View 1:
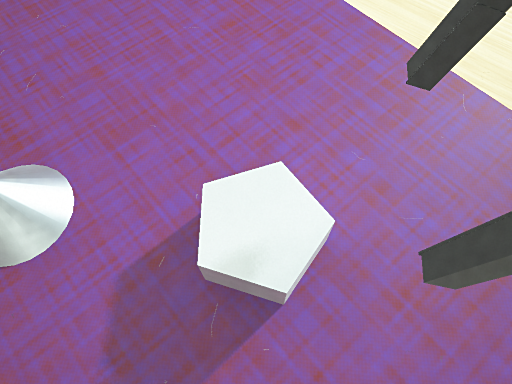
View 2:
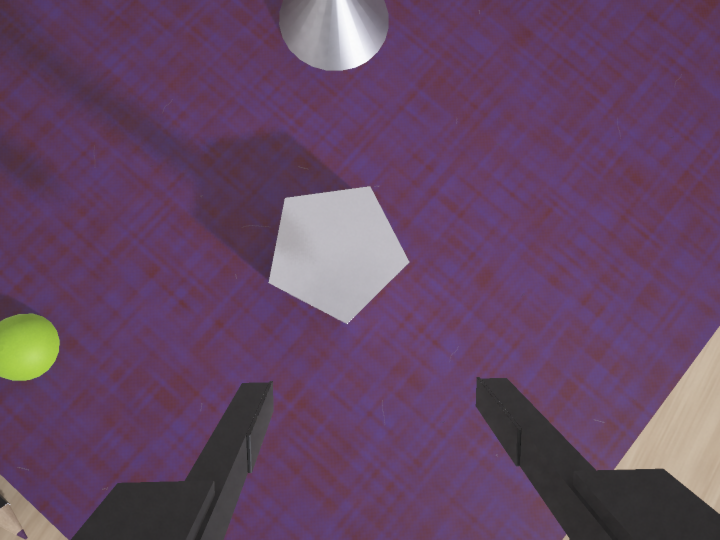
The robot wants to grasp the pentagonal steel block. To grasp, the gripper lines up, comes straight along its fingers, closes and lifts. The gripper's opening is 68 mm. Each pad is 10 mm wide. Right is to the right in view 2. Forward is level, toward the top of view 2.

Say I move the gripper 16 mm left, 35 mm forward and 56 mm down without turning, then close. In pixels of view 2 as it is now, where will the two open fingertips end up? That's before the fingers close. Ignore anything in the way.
(260, 301) and (406, 299)

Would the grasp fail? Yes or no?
Yes

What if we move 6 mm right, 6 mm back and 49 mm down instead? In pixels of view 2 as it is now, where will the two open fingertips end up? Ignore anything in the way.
(304, 393) and (458, 390)
